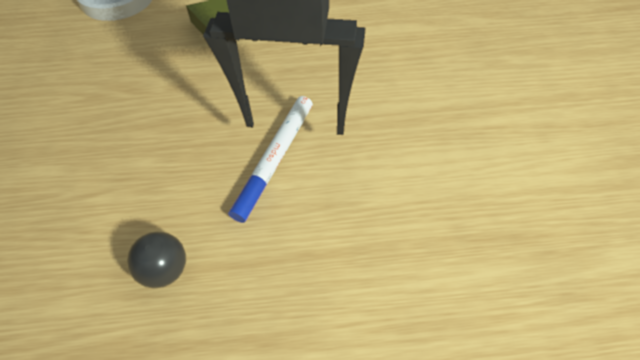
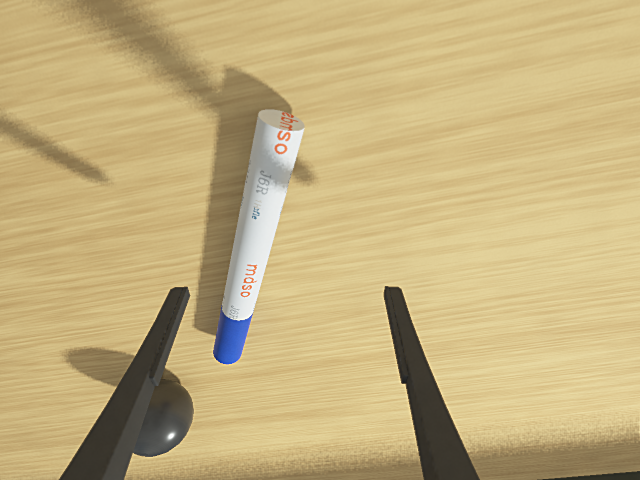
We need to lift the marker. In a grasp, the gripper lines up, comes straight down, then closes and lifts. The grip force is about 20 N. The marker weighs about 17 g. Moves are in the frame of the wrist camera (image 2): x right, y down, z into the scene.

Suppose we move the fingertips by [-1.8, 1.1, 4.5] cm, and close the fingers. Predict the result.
It's held firmly, and lifts cleanly.

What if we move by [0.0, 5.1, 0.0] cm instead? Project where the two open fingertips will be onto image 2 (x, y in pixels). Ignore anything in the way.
[189, 425] and [383, 423]

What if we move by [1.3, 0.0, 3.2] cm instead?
[240, 281] and [398, 280]
